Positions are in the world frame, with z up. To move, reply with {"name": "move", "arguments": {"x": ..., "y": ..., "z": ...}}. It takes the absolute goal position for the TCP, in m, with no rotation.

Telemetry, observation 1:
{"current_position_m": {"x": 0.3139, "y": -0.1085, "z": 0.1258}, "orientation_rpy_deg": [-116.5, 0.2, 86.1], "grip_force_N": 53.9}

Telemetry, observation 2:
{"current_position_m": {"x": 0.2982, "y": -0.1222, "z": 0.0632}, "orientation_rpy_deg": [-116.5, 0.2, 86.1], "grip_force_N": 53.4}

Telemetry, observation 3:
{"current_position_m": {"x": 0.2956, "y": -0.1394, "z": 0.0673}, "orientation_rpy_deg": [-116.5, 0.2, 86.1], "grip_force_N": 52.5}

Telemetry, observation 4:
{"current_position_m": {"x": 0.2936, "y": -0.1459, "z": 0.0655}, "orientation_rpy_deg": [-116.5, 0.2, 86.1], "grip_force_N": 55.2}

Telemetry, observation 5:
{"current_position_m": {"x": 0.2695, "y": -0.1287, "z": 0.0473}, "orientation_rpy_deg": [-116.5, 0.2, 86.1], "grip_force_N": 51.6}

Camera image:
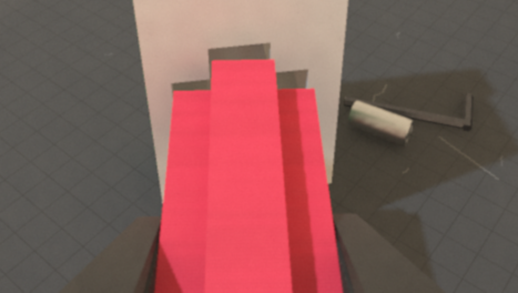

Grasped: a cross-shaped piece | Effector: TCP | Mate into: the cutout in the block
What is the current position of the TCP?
{"x": 0.2695, "y": -0.1287, "z": 0.0473}
